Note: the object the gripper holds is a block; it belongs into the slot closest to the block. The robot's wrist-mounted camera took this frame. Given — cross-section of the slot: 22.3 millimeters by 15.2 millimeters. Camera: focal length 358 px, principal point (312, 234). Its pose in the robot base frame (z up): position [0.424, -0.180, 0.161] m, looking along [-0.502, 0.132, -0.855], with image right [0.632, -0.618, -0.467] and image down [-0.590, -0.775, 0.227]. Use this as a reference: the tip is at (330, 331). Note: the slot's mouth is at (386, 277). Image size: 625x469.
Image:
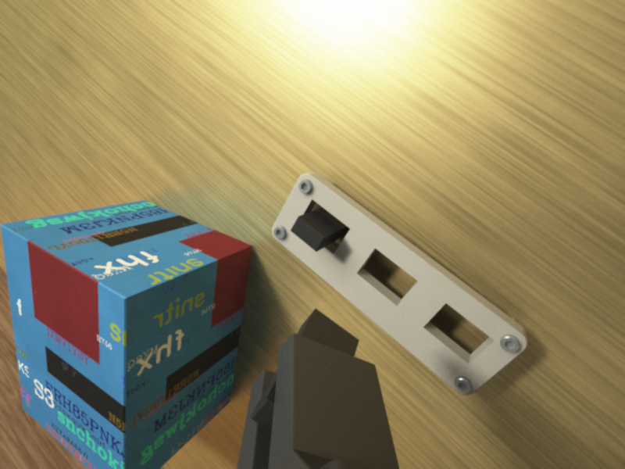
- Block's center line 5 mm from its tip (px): (325, 342)
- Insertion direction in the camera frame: [0.47, -0.23, 0.85]
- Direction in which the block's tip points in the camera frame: [0.31, -0.37, 0.88]
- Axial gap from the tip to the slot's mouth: 60 mm
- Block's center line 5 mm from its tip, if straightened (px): (322, 339)
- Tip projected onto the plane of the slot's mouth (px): (389, 267)
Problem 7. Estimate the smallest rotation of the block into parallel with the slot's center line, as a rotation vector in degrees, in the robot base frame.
[-12, -2, 0]
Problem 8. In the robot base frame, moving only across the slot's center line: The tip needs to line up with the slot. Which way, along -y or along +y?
-y
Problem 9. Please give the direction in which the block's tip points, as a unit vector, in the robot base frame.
[-0.03, 0.21, -0.98]
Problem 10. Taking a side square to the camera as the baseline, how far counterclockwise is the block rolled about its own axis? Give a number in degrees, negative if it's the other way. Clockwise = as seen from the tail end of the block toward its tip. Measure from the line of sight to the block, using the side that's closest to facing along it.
-14
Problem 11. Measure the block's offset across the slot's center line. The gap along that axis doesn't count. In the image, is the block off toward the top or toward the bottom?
Top
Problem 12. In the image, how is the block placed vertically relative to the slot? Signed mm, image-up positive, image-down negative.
+5 mm
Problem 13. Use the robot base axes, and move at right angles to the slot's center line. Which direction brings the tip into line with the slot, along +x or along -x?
-x
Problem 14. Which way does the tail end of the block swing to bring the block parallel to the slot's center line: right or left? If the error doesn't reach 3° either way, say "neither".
Left
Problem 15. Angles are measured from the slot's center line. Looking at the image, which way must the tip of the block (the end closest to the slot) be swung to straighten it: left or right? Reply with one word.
right
